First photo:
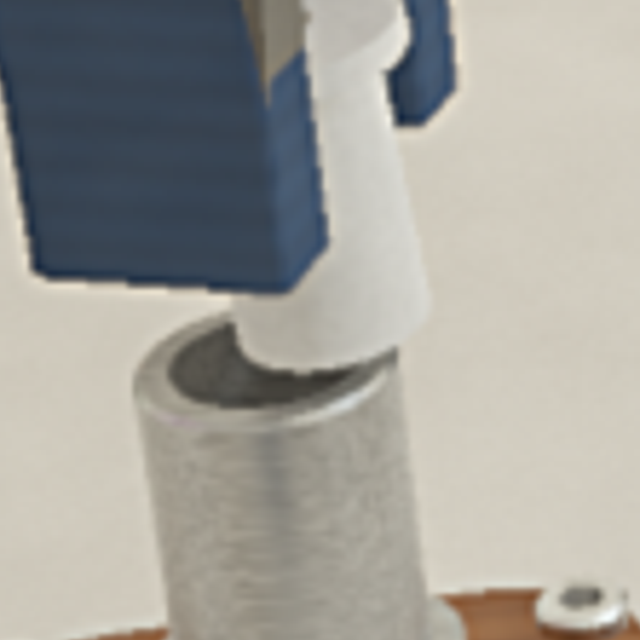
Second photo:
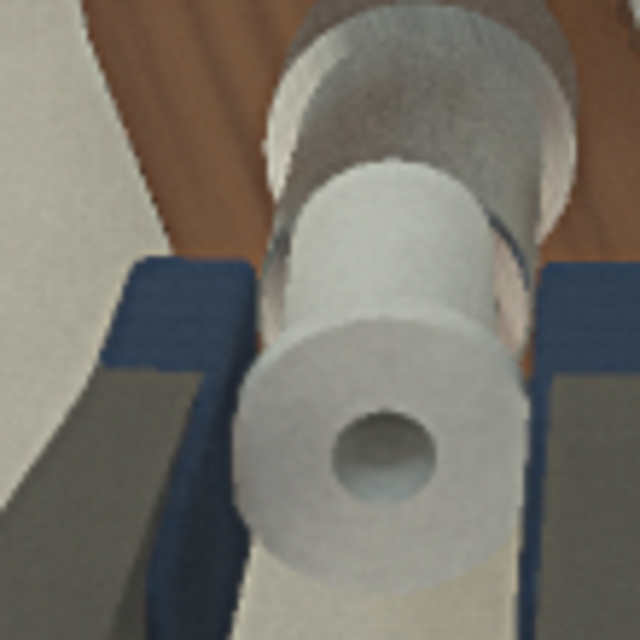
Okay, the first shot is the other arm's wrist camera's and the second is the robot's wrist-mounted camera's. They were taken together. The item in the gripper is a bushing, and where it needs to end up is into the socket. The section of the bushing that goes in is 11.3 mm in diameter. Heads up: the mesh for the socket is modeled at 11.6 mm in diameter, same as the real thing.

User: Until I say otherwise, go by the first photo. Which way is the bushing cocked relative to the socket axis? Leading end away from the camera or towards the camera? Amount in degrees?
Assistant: 1° away

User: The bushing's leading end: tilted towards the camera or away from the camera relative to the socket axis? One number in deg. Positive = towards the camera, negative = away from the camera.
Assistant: -1

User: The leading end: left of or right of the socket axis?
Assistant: Right

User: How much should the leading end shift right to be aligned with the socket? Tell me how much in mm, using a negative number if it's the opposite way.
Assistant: -4

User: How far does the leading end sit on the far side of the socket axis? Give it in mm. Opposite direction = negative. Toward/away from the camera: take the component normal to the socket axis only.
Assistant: -2

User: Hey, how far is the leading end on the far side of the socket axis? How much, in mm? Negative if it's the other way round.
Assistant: -2

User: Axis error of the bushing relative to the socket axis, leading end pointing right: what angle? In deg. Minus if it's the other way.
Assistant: 5
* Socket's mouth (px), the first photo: (266, 360)
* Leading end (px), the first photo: (335, 319)
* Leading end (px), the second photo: (392, 253)
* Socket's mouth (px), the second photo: (394, 308)
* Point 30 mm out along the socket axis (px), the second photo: (346, 599)
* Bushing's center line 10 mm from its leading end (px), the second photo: (388, 350)
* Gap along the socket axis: 3 mm
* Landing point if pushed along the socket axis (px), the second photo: (396, 228)
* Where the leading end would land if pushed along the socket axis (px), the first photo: (341, 366)

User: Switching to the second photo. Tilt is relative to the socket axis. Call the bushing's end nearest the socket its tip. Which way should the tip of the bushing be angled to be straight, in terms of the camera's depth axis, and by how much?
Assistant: Away from the camera, 4°

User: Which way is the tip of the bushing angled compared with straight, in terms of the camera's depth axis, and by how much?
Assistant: Toward the camera, 4°

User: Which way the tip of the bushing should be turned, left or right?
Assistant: It should be turned to the right.

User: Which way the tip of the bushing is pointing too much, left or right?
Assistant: It points too much to the left.
